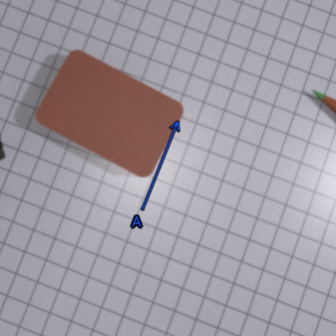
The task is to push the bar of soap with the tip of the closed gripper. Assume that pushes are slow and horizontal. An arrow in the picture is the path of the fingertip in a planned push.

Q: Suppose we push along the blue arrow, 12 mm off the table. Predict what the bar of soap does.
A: It slides, and turns counterclockwise by about 40° (seen from above).

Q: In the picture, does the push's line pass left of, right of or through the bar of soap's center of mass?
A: Right of it

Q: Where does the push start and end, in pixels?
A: From [142, 209] to [177, 121]
